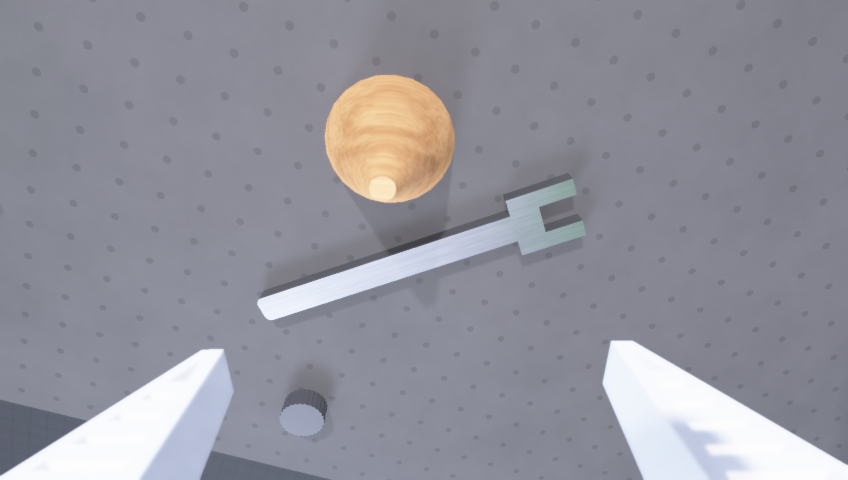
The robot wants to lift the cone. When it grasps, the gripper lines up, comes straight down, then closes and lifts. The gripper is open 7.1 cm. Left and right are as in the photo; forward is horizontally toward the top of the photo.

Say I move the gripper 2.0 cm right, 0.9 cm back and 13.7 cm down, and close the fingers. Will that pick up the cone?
No

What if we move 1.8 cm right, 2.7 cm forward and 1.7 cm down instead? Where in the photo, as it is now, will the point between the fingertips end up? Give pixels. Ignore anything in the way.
(508, 197)

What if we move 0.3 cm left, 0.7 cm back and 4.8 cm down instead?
(406, 272)

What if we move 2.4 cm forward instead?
(418, 253)

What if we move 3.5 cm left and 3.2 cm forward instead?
(194, 210)

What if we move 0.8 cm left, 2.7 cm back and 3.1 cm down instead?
(389, 368)

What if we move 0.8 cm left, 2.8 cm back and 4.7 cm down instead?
(392, 335)

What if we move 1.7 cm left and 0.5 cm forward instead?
(324, 345)

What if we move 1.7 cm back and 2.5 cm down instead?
(418, 353)
